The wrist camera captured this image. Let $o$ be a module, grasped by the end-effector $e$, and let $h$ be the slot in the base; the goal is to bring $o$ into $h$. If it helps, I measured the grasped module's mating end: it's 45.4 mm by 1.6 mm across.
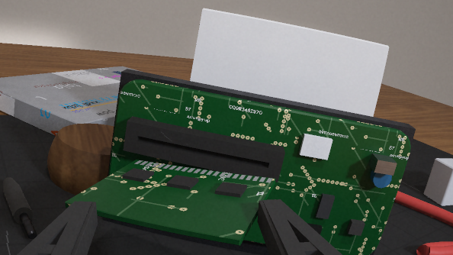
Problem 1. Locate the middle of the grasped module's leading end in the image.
(202, 171)
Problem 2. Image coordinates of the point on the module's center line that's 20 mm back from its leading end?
(175, 195)
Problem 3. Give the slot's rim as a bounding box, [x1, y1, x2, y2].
[136, 135, 269, 168]
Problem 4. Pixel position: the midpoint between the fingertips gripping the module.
(177, 213)
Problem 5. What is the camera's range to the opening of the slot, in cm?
14.5 cm
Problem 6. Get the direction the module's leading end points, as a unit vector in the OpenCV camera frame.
[0.40, -0.14, 0.91]
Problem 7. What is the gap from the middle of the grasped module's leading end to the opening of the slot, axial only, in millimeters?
15.5
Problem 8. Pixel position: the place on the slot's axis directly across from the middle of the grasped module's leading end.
(197, 168)
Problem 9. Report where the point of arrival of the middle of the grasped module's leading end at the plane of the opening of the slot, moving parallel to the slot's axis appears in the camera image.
(206, 155)
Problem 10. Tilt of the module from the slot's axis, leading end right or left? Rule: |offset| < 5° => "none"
Right
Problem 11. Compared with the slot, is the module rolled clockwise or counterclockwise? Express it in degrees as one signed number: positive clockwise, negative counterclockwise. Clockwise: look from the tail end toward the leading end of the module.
-10
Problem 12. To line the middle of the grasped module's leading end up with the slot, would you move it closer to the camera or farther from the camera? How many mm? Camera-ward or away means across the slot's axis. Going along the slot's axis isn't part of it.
0.4 mm closer
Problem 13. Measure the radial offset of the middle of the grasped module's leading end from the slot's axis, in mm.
1.6
